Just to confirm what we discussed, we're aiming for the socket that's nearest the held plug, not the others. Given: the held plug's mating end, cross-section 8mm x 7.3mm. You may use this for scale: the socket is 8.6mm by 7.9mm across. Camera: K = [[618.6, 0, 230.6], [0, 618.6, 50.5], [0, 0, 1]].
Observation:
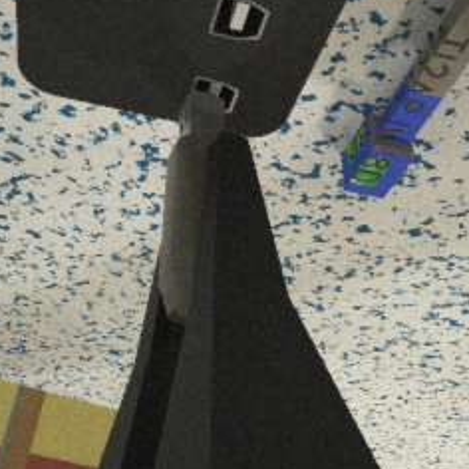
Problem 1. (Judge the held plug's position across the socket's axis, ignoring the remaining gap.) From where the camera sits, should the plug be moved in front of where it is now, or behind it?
in front
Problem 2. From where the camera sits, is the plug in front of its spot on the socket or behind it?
behind
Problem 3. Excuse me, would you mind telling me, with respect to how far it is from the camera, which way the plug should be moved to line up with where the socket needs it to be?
Nearer the camera
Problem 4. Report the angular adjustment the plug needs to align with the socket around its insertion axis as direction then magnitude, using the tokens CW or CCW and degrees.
CCW 7
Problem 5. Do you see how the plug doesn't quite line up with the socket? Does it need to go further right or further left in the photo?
It needs to go further right.
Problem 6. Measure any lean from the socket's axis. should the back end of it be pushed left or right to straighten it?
left
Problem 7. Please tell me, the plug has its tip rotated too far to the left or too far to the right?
Too far to the left.
